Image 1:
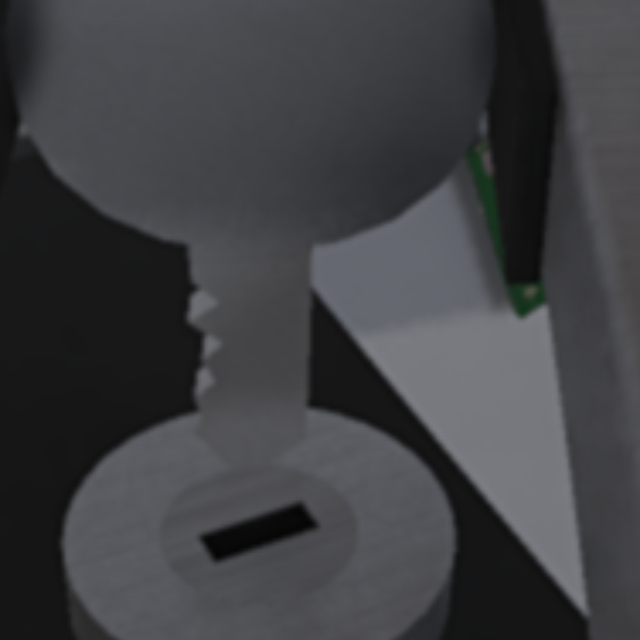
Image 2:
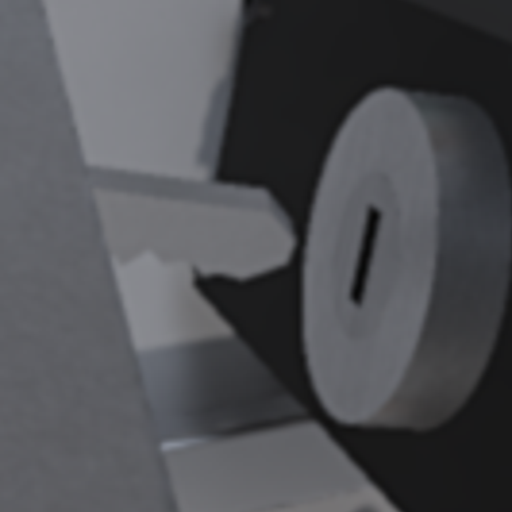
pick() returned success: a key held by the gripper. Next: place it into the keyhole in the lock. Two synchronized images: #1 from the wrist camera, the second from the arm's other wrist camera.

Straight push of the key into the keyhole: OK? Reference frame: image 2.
Not yet. Roll the key 28° anticlockwise, as seen from its rear end. Move the key 1.8 mm nearer to the camera. Then push it straight in.
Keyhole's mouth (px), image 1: (259, 532)
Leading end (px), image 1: (247, 454)
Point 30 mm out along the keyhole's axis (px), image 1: (256, 192)
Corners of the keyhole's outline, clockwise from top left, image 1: (197, 535), (301, 501), (320, 528), (214, 564)
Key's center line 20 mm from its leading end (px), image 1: (250, 224)
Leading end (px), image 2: (287, 241)
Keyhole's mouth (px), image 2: (365, 255)
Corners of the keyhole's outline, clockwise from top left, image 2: (369, 203), (382, 212), (361, 308), (349, 297)
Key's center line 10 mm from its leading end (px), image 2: (170, 226)
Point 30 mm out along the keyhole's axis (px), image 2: (3, 213)
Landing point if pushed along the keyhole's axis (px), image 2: (358, 249)
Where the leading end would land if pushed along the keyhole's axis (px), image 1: (248, 515)
